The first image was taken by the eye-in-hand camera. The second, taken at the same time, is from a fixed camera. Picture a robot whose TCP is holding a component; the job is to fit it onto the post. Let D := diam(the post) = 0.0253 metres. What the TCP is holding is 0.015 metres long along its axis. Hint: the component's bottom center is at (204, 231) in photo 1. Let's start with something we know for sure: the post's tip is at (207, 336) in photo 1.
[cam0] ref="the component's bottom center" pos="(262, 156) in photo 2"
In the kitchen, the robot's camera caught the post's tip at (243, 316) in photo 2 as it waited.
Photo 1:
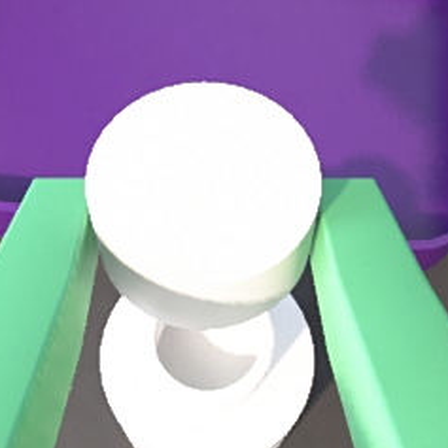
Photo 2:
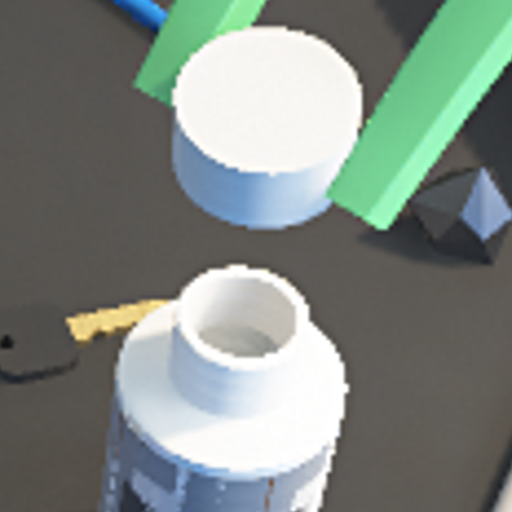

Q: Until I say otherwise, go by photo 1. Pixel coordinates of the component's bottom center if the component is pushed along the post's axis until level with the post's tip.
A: (204, 311)
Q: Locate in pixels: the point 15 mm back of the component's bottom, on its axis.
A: (203, 179)
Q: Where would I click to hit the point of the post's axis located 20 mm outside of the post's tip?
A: (208, 310)
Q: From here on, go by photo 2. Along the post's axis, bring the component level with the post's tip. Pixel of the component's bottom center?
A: (230, 332)
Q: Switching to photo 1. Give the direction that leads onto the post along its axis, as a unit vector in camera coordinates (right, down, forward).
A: [0.00, 0.36, 0.93]
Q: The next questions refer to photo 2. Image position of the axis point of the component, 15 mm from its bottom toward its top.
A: (267, 100)
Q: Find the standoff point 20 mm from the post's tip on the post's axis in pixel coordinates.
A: (256, 244)
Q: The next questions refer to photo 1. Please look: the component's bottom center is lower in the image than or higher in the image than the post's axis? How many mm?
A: higher, 4.9 mm
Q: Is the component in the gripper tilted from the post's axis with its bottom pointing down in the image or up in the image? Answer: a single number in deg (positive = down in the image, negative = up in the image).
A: 8
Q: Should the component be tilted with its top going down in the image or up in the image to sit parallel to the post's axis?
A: down
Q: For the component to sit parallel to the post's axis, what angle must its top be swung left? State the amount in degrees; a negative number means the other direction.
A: -1
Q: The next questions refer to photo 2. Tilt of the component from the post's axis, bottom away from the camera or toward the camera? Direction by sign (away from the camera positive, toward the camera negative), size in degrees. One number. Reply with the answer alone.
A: 7
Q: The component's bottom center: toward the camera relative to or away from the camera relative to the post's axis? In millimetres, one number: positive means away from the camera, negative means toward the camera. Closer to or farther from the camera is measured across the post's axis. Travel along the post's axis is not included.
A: -4.6
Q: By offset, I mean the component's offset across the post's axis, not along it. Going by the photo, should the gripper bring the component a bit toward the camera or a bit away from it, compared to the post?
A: A bit away from the camera, 4.6 mm.
